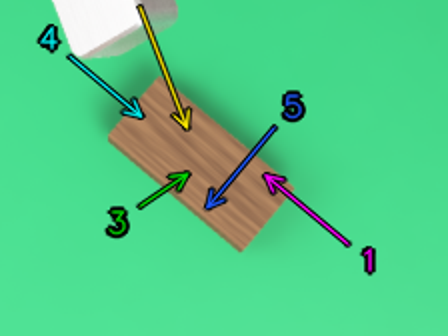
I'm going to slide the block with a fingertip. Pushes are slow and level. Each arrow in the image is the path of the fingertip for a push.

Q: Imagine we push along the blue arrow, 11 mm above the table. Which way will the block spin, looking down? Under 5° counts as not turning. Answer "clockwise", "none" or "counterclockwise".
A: clockwise
